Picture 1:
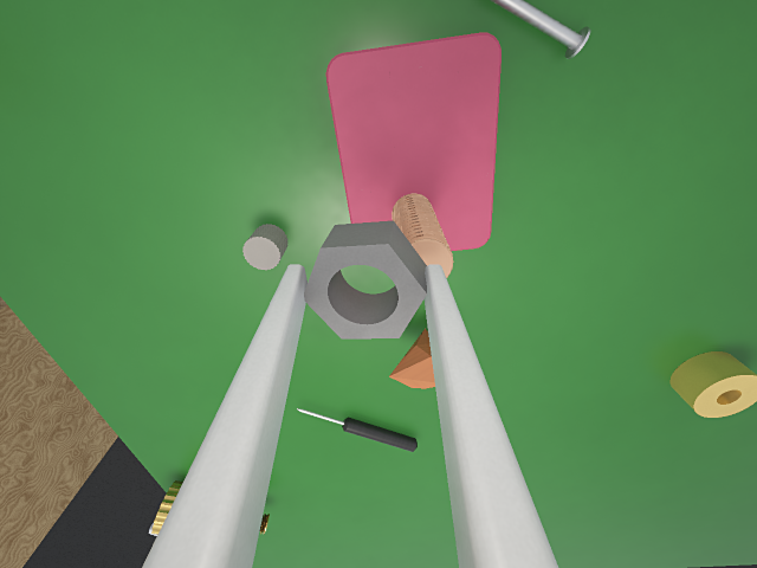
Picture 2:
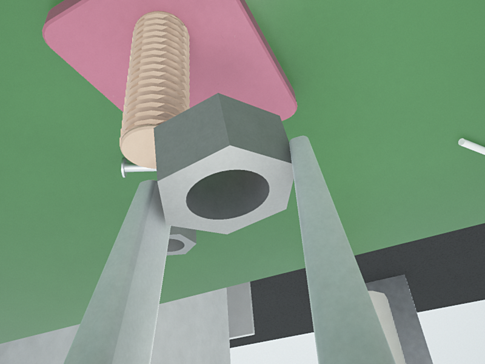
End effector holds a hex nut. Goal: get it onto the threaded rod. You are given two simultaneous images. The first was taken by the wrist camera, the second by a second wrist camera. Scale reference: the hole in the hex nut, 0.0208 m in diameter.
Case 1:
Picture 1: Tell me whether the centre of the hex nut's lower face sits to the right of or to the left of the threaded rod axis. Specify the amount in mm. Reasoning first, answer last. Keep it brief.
Leading end at (370, 267), threaded rod at (425, 265)
Gap along the axis ≈ 4.1 mm
Pushed straight on, it lands at (370, 262)
Its miss has a component of 54.0 px left
Scale that way ≈ 2.91 px/mm
Offset = 54.0 / 2.91 = 18.6 mm
So: left, 18.6 mm
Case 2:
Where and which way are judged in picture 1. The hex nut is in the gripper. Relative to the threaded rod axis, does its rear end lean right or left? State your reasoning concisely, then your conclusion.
Leading end at (370, 267)
10 mm back along its center line: (366, 283)
If it were straight, that would be at (370, 283)
The difference has a component of 3.8 px left
At about 3.24 px/mm, that's 3.8 / 3.24 = 1.2 mm
Its rear end leans asin(1.2 / 10) = 7° that way, so its leading end points right
So: left
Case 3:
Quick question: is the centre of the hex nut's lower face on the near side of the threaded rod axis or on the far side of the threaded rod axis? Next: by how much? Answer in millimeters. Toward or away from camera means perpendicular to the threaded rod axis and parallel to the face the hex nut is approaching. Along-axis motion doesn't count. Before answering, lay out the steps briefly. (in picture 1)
Picture 1: leading end at (370, 267), threaded rod at (425, 265)
Picture 2: leading end at (218, 145), threaded rod at (154, 150)
Let g be the gap along the axis, d the offset away from picture 1's camera, and s the offset to the right in picture 1
s ≈ -18.5 mm
In picture 1 it looks -3.8 mm out along the axis: 0.49 g + 0.86 d + 0.14 s = -3.8
In picture 2 it looks -2.5 mm out along the axis: 0.78 g - 0.48 d + 0.4 s = -2.5
Solving: g = 4.0 mm, d = -3.7 mm
So: near side, 3.7 mm
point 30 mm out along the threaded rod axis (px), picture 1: (439, 318)
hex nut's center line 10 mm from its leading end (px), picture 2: (223, 174)
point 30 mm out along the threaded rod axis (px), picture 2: (149, 247)
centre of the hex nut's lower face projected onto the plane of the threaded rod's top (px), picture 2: (217, 134)
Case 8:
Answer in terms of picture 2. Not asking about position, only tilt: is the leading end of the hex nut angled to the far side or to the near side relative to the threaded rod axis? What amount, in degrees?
far side, 4°
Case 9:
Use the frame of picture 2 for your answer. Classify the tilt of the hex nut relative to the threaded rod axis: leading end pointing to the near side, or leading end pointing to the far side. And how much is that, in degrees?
far side, 4°
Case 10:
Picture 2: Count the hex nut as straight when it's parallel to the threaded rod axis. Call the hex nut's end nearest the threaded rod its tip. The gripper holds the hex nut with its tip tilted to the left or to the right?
The tip is tilted to the left.
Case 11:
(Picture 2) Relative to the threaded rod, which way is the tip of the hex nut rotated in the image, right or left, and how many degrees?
Left, 6 degrees
